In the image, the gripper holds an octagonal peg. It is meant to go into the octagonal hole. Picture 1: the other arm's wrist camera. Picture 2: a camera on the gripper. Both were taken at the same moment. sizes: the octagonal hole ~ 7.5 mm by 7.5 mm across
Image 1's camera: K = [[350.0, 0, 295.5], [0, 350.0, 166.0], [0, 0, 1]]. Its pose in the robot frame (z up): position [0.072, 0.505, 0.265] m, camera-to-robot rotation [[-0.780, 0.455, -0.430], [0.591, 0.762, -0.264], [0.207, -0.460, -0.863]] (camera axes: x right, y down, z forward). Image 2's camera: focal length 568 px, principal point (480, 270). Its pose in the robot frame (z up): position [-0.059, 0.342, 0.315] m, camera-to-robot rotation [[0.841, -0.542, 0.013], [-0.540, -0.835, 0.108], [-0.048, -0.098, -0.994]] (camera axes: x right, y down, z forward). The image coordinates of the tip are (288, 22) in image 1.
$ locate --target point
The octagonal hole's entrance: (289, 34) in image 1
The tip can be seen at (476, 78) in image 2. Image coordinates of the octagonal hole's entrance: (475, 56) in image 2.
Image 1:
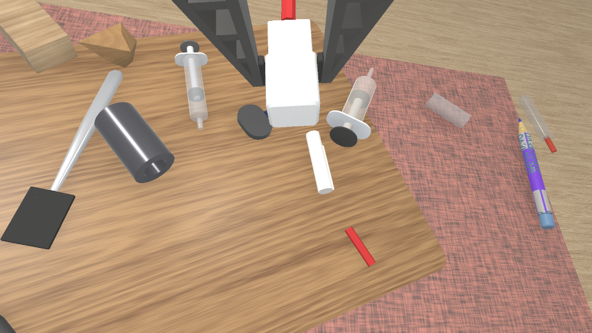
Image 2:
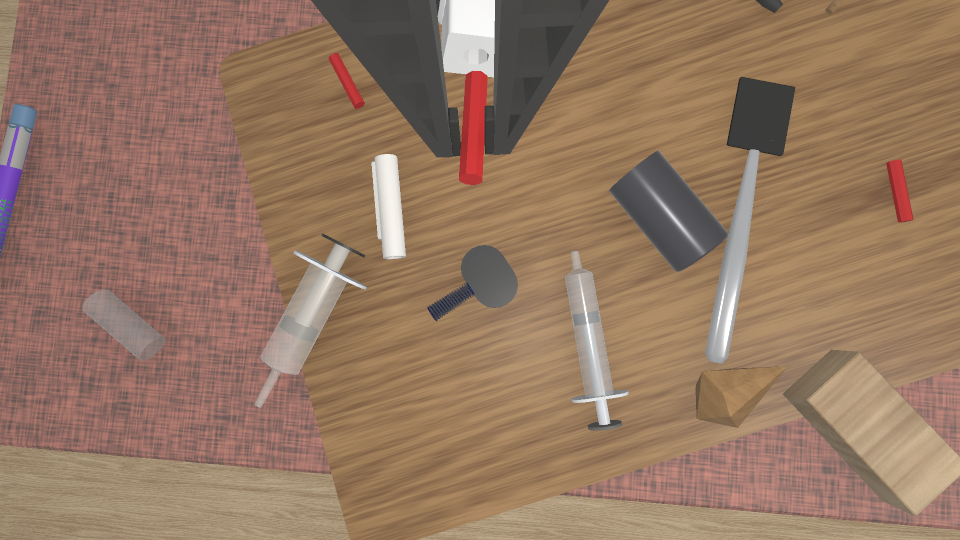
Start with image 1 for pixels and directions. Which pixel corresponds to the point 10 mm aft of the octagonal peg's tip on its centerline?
(288, 4)

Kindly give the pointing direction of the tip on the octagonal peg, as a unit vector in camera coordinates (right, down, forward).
[-0.01, 0.96, -0.26]

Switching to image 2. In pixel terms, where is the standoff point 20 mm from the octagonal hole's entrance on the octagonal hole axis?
(475, 116)

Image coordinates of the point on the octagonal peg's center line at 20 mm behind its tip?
(473, 137)

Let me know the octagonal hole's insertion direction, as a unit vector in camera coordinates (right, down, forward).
[0.00, -0.97, 0.25]

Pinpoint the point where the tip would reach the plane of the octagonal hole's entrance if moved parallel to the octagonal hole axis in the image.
(476, 57)

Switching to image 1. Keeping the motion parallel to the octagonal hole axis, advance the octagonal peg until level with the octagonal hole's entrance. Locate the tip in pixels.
(288, 34)

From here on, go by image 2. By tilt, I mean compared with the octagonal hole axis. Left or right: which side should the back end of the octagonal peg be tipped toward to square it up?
Right

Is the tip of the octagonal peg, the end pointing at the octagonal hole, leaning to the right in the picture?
Yes

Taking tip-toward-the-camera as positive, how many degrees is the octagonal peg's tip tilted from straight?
-4 degrees

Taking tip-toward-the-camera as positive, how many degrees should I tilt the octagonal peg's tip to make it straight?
4 degrees
